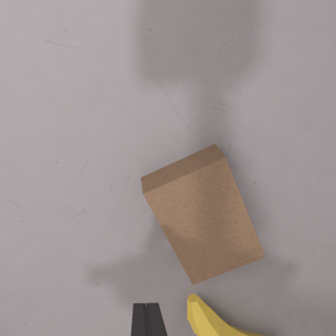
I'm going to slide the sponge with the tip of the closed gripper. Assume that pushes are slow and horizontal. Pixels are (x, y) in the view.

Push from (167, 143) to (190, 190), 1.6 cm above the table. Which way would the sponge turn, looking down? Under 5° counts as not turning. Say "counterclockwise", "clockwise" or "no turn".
no turn
